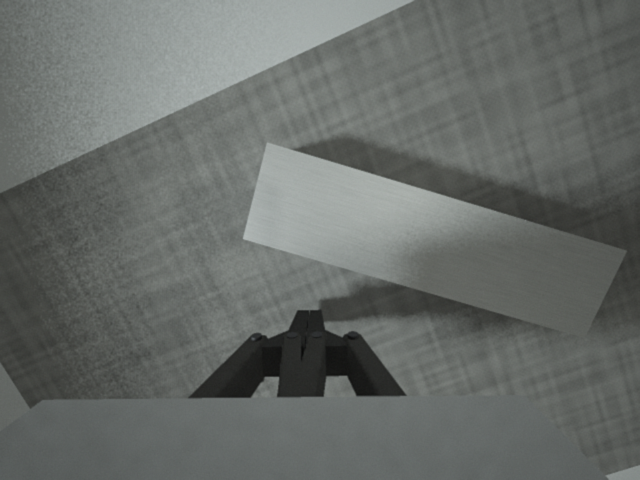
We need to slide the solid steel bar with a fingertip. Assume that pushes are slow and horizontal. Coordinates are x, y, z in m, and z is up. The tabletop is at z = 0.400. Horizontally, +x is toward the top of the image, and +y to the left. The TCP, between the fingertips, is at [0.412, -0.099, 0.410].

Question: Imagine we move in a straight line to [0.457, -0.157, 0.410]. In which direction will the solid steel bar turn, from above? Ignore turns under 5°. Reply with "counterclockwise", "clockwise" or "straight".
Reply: straight

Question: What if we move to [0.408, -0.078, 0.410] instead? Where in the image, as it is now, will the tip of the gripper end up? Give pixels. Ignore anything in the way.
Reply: [271, 328]

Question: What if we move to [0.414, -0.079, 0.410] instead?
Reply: [272, 318]

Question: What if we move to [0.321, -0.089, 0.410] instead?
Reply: [294, 466]
